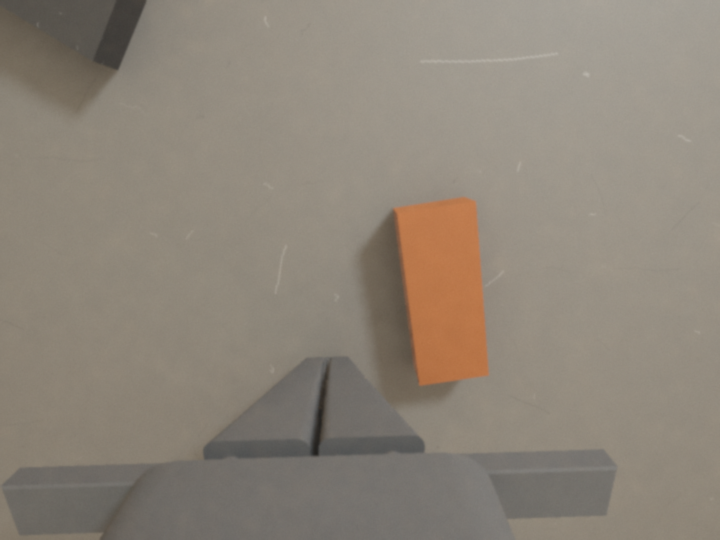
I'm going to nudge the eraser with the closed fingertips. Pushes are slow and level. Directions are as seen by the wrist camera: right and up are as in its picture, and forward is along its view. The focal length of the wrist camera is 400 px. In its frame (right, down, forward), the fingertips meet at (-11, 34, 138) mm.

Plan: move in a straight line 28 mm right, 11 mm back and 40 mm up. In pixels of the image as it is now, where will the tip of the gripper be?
(413, 249)

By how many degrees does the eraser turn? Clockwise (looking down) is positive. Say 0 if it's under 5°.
21
